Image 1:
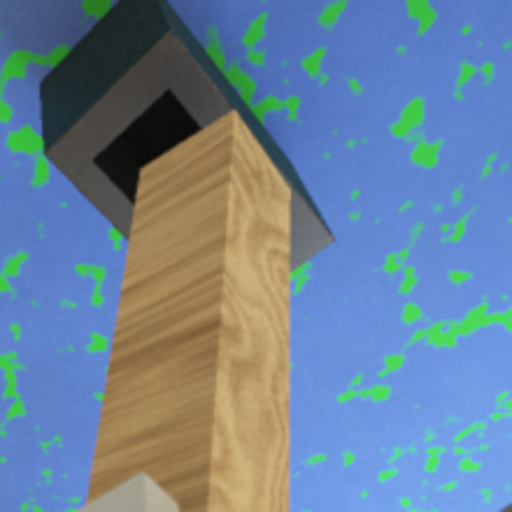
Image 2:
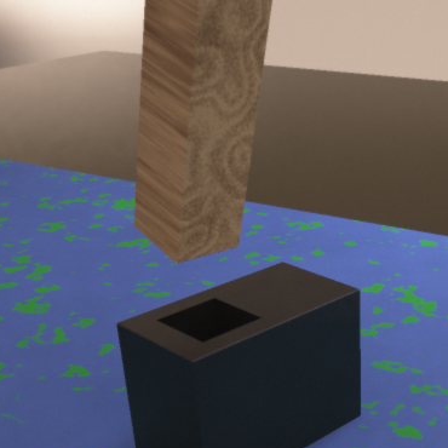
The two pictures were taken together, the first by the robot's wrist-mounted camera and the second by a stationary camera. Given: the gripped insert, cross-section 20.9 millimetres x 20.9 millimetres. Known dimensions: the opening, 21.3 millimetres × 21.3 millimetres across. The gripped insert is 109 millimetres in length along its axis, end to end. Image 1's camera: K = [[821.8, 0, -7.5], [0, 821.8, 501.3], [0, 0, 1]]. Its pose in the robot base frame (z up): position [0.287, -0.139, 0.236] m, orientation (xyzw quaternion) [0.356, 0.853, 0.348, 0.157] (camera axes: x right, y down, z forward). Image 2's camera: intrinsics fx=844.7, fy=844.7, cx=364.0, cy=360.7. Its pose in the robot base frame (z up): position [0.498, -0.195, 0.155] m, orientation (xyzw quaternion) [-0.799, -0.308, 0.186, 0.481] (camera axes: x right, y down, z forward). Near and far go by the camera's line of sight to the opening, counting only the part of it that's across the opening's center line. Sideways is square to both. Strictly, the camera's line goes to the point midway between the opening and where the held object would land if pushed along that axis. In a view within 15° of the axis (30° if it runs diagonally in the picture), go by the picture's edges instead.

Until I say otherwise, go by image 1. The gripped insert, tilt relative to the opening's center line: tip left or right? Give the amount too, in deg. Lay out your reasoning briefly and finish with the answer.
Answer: Tip at [215, 178]
50 mm back along its center line: [199, 360]
If it were straight, that would be at [270, 314]
The difference has a component of 81.9 px left
At about 6.56 px/mm, that's 81.9 / 6.56 = 12.5 mm
Its back end leans asin(12.5 / 50) = 14° that way, so its tip points right
=> right, 14°
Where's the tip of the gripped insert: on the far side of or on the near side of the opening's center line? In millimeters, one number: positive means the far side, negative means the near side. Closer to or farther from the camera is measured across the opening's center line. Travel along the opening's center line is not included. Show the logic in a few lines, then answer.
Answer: Image 1: tip at [215, 178], opening at [159, 159]
Image 2: tip at [186, 237], opening at [209, 318]
Let g be the gap along the axis, d the offset away from image 1's camera, and s the offset to the right in image 1
s ≈ 9.2 mm
In image 1 it looks 7.2 mm out along the axis: 0.41 g + 0.91 d - 0.05 s = 7.2
In image 2 it looks 23.3 mm out along the axis: 0.91 g + 0.13 d + 0.4 s = 23.3
Solving: g = 21.8 mm, d = -1.4 mm
=> -1.4
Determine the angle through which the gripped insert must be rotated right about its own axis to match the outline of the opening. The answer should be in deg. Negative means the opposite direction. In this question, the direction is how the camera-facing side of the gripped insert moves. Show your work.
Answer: Across its tip, its midline runs from [172, 203] to [261, 150]
Matched to the opening, that would run from [174, 204] to [259, 148]
So it's rolled about 3° right
=> -3
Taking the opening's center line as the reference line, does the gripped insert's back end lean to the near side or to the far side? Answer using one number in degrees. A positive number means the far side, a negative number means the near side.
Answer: +6
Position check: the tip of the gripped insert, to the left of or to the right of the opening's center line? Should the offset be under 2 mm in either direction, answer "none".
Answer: right
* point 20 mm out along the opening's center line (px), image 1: [171, 199]
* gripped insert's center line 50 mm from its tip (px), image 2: [202, 63]
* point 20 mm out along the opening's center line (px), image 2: [202, 253]
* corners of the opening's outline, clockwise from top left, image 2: [156, 320], [214, 297], [261, 317], [202, 342]
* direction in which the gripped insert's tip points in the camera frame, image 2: [-0.21, 0.77, 0.60]
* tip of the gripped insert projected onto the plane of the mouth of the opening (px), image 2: [193, 308]
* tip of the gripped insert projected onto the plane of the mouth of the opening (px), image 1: [197, 135]
